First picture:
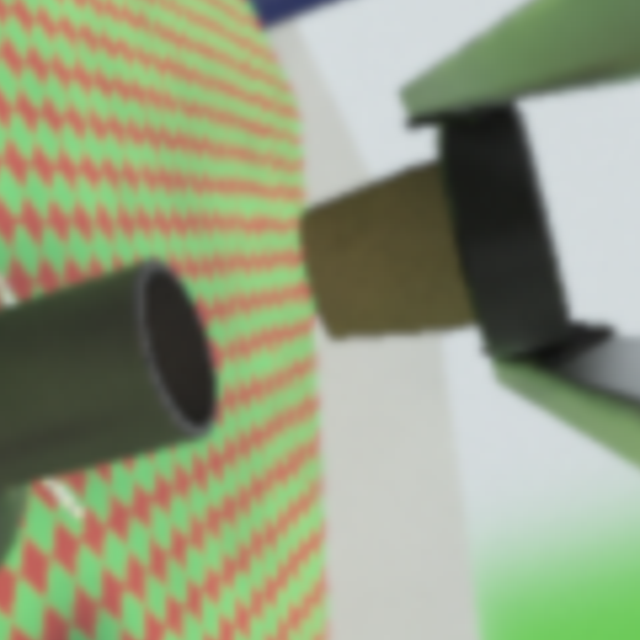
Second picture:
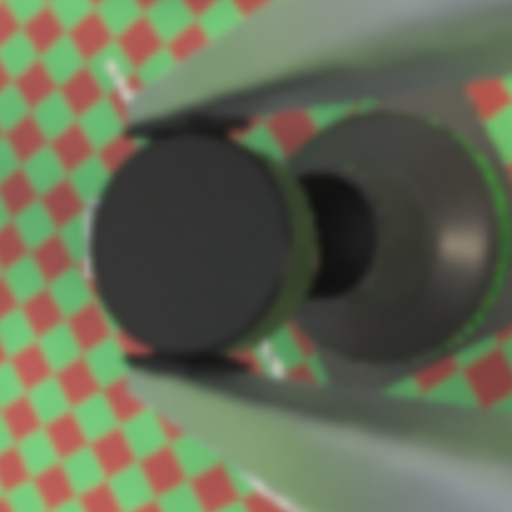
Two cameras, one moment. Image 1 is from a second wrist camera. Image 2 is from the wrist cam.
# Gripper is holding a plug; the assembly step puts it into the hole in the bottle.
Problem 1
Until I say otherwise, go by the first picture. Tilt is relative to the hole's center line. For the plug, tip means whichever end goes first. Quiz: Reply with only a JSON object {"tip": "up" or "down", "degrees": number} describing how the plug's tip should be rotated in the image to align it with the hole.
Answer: {"tip": "down", "degrees": 4.5}

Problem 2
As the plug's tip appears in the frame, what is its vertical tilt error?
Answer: Tip tilted up

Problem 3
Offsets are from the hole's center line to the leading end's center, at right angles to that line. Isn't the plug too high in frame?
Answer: Yes

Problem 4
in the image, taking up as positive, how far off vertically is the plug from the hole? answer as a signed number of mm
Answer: +3.6 mm
